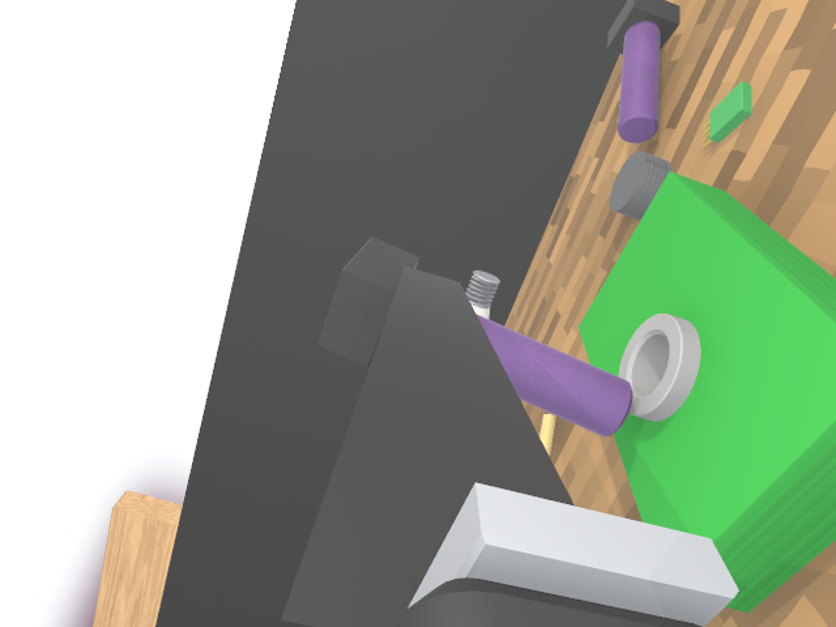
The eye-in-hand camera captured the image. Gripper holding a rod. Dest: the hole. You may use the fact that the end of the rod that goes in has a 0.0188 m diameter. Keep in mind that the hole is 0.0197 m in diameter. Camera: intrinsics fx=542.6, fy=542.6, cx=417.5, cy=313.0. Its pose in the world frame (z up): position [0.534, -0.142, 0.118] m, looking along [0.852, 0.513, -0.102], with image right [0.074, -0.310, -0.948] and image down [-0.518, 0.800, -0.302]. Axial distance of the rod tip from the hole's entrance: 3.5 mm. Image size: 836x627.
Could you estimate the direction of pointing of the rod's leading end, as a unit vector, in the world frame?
[-0.17, 0.03, -0.99]

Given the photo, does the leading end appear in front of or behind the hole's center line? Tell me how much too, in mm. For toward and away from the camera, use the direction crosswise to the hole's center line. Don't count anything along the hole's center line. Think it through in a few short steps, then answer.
Leading end at [618, 410], hole at [646, 363]
Gap along the axis ≈ 3.5 mm
Pushed straight in, it lands at [628, 413]
Its miss has a component of 2.4 px away from the viewer
Scale that way ≈ 1.71 px/mm
Offset = 2.4 / 1.71 = 1.4 mm
Final answer: 1.4 mm behind

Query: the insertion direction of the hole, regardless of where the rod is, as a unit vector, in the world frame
[0.00, 0.00, -1.00]

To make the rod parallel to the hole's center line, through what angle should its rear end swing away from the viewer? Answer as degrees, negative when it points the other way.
-7

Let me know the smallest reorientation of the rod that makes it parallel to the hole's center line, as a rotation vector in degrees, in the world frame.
[-2, -10, 0]

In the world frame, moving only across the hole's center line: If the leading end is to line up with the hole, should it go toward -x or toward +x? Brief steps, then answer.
Move toward the bottom of the picture ≈ -16.3 mm, along [-0.52, 0.85, 0.00]
Move away from the viewer ≈ -1.4 mm, along [0.85, 0.52, 0.00]
x: -16.3 × -0.52 + -1.4 × 0.85 = 7.3 mm
Final answer: +x

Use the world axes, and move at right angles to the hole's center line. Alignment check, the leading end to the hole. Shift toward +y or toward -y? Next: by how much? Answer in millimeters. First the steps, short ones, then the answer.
Move toward the bottom of the picture ≈ -16.3 mm, along [-0.52, 0.85, 0.00]
Move away from the viewer ≈ -1.4 mm, along [0.85, 0.52, 0.00]
y: -16.3 × 0.85 + -1.4 × 0.52 = -14.6 mm
Final answer: 14.6 mm -y

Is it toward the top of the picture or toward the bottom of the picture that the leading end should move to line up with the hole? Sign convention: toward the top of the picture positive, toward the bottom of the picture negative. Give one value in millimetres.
16.3

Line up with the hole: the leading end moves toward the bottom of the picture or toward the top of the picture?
Up
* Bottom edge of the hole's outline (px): [637, 394]
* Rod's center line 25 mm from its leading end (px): [543, 377]
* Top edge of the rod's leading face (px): [628, 385]
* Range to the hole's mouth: 18.2 cm
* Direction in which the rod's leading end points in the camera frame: [0.91, 0.41, -0.03]
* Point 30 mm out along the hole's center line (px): [556, 334]
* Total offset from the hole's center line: 16.4 mm
